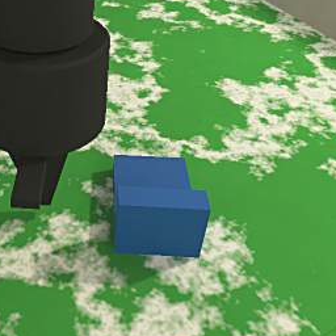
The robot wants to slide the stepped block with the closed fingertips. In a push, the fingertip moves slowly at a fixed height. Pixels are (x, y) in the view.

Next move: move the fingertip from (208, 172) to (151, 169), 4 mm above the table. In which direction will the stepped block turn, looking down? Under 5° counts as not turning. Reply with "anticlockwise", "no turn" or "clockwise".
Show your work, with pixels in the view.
In the view, it goes mostly left.
The center of mass is at (154, 204). Projected to the push's height, it's at (153, 213).
The push's line passes above the center of mass.
Pushing left, above the center of mass, turns it counterclockwise.
Answer: anticlockwise
